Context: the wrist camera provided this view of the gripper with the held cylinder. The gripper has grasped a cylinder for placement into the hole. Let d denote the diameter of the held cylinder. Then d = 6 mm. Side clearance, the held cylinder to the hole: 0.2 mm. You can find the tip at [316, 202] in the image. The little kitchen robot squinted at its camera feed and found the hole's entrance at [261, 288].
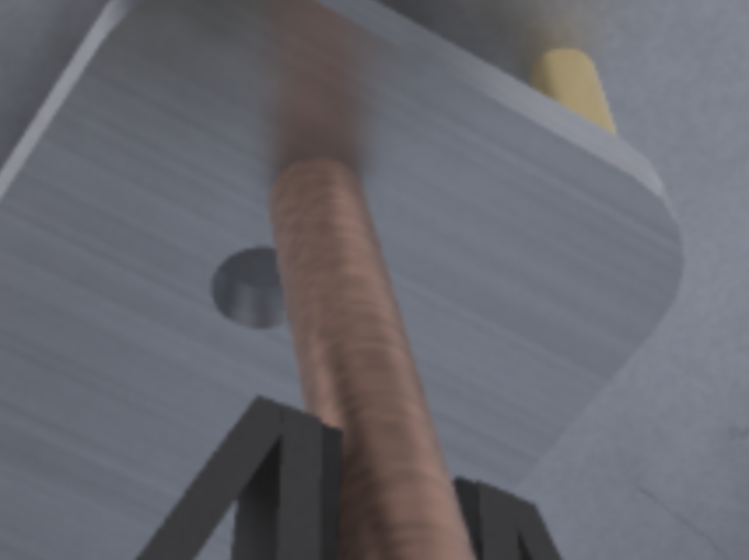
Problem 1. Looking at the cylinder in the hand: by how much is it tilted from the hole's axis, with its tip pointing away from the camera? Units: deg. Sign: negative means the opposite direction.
8

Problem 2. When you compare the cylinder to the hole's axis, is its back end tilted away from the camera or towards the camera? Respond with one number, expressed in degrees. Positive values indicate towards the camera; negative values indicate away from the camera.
8

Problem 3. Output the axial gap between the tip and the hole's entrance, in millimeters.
0.6

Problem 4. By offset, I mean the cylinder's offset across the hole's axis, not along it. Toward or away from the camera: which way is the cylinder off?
Toward the camera

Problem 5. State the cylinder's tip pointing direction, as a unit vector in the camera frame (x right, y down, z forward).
[-0.13, -0.40, 0.91]

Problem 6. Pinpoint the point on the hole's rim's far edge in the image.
[263, 329]

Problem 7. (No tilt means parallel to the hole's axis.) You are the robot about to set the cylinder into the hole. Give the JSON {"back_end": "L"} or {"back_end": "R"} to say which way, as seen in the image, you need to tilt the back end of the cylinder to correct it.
{"back_end": "L"}

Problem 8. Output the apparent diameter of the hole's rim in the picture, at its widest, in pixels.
101

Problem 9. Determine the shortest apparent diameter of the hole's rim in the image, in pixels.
81

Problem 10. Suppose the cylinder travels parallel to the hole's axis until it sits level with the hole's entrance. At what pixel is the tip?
[316, 197]

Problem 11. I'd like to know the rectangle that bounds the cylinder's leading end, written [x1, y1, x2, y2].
[267, 158, 365, 246]
